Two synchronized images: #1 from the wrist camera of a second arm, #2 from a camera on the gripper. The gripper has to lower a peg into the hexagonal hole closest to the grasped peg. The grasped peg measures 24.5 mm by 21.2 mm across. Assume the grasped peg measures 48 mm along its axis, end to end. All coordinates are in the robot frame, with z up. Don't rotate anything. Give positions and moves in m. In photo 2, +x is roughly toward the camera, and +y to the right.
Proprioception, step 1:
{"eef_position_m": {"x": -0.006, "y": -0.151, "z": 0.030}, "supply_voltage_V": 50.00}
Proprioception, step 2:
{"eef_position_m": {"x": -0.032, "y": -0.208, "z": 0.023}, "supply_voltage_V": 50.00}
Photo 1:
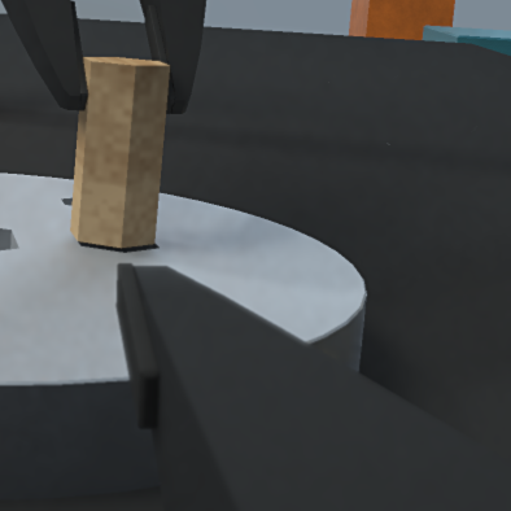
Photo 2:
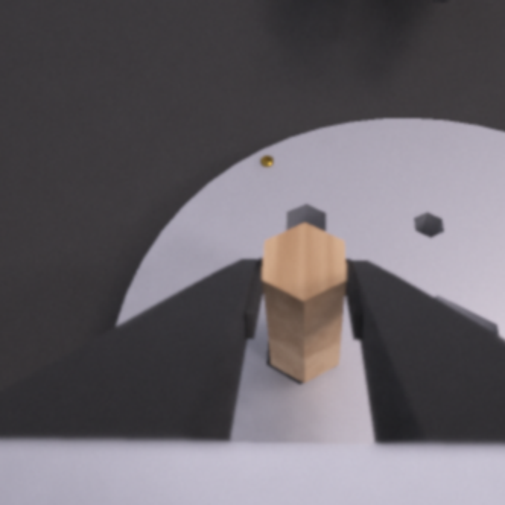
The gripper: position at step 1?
{"x": -0.006, "y": -0.151, "z": 0.030}
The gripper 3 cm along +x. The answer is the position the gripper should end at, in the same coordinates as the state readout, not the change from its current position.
{"x": -0.002, "y": -0.208, "z": 0.023}
